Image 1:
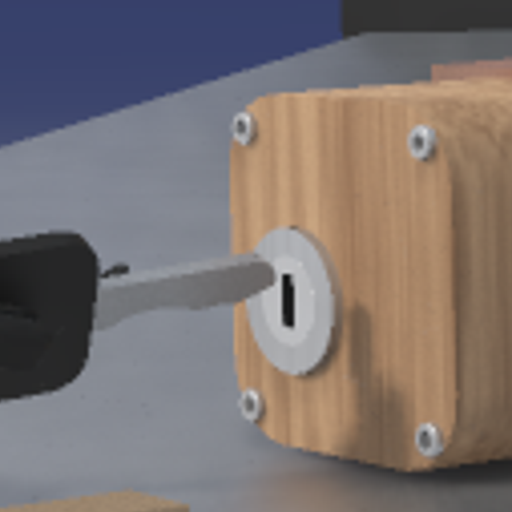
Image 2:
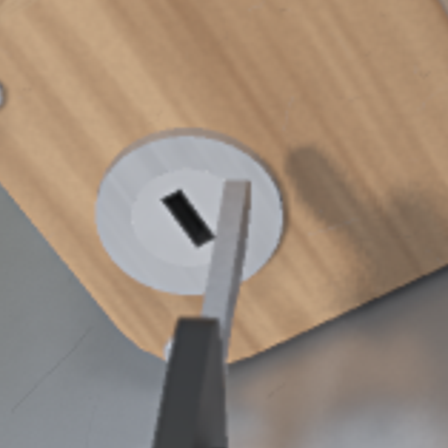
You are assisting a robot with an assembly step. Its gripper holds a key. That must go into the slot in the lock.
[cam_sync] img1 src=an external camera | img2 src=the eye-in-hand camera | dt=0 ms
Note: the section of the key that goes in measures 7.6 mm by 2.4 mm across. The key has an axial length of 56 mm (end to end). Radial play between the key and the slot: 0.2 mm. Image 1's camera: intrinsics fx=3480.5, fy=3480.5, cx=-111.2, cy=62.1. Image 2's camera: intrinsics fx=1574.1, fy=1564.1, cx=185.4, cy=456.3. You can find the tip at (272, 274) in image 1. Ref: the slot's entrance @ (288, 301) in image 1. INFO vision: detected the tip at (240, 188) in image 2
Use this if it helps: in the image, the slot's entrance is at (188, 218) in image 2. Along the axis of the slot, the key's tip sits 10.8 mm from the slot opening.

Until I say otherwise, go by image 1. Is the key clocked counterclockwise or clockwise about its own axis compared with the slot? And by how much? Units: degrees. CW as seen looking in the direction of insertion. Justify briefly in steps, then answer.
Across its tip, its midline runs from (271, 280) to (273, 267)
Matched to the slot, that would run from (273, 281) to (271, 266)
So it's rolled about 30° clockwise
Final answer: 30° clockwise
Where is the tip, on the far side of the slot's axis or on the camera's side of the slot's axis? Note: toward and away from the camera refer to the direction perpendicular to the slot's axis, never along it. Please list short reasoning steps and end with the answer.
Image 1: tip at (272, 274), slot at (288, 301)
Image 2: tip at (240, 188), slot at (188, 218)
Let g be the gap along the axis, d the offset away from image 1's camera, and s the offset downward in image 1
s ≈ -4.3 mm
In image 1 it looks 1.9 mm out along the axis: 0.81 g + 0.58 d = 1.9
In image 2 it looks 5.4 mm across the axis (right is positive): -0.71 d + 0.7 s = 5.4
Solving: g = 10.8 mm, d = -11.8 mm
Final answer: camera's side
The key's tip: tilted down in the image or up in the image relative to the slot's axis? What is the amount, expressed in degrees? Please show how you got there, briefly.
Tip at (272, 274)
30 mm back along its center line: (86, 307)
If it were straight, that would be at (101, 292)
The difference has a component of 13.0 px down in the image
At about 6.97 px/mm, that's 13.0 / 6.97 = 1.9 mm
Its rear end leans asin(1.9 / 30) = 4° that way, so its tip points up in the image
Final answer: 4° up
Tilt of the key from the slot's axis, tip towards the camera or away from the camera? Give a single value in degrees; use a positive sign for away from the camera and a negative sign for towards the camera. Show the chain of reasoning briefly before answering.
If it were straight, the key would be seen about 55° from end-on
It's seen about 65° from end-on
Its rear end leans 65 - 55 = 10° away from the camera, so its tip points towards the camera
Final answer: -10
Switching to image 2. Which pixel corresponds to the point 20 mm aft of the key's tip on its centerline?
(218, 318)
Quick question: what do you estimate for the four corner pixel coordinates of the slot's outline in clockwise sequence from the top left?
(160, 199), (180, 188), (216, 238), (196, 248)
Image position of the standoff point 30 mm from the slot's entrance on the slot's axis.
(177, 374)
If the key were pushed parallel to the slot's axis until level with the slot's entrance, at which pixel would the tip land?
(241, 138)
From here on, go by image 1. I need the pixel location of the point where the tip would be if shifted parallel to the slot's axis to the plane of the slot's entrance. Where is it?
(331, 267)
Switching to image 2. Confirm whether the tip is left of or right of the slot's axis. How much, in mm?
5.7 mm right
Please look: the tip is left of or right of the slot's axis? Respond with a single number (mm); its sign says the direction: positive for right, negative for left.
5.7
